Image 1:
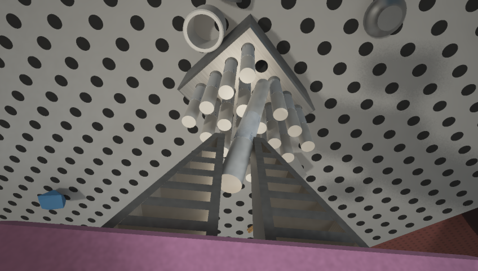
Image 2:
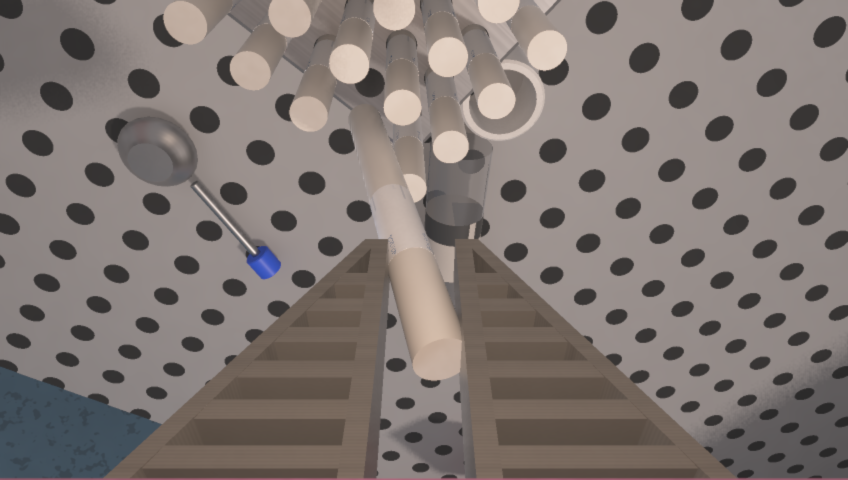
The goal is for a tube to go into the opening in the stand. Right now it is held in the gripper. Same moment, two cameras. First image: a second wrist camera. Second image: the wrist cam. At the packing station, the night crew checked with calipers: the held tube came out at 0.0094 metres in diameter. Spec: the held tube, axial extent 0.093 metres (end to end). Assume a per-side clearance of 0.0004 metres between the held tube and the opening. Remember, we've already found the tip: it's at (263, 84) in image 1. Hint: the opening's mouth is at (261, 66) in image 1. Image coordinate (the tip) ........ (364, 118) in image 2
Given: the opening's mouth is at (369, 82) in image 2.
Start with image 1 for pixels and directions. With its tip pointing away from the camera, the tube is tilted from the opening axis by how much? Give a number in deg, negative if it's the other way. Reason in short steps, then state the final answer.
Tip at (263, 84)
50 mm back along its center line: (250, 122)
If it were straight, that would be at (267, 125)
The difference has a component of 4.6 px towards the camera
At about 1.67 px/mm, that's 4.6 / 1.67 = 2.8 mm
Its rear end leans asin(2.8 / 50) = 3° that way, so its tip points away from the camera
Answer: 3
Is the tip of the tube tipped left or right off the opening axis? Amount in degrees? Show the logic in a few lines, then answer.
Tip at (263, 84)
50 mm back along its center line: (250, 122)
If it were straight, that would be at (267, 125)
The difference has a component of 16.9 px left
At about 1.99 px/mm, that's 16.9 / 1.99 = 8.5 mm
Its rear end leans asin(8.5 / 50) = 10° that way, so its tip points right
Answer: Right, 10°
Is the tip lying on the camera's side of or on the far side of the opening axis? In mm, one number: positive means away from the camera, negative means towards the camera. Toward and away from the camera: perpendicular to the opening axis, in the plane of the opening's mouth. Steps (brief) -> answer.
Image 1: tip at (263, 84), opening at (261, 66)
Image 2: tip at (364, 118), opening at (369, 82)
Let g be the gap along the axis, d the offset away from image 1's camera, and s the offset to the right in image 1
s ≈ -0.2 mm
In image 1 it looks 12.0 mm out along the axis: 0.34 g + 0.94 d = 12.0
In image 2 it looks 10.0 mm out along the axis: 0.35 g - 0.83 d + 0.43 s = 10.0
Solving: g = 31.8 mm, d = 1.3 mm
Answer: 1.3
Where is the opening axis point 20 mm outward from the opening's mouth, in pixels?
(262, 76)
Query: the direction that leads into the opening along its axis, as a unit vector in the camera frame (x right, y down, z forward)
[0.04, -0.58, 0.81]
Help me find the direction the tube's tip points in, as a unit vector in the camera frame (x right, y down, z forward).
[0.21, -0.55, 0.81]
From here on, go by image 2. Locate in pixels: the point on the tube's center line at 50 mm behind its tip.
(393, 210)
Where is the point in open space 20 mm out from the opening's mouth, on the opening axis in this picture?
(366, 106)
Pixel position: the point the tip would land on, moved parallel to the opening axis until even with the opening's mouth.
(368, 79)
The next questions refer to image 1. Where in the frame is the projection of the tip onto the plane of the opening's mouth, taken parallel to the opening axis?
(261, 68)
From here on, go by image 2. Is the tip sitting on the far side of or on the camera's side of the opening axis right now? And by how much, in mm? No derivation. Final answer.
Camera's side, 1.3 mm
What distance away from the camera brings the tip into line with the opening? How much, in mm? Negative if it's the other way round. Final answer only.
1.3
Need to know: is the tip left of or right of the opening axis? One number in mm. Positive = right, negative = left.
-0.4
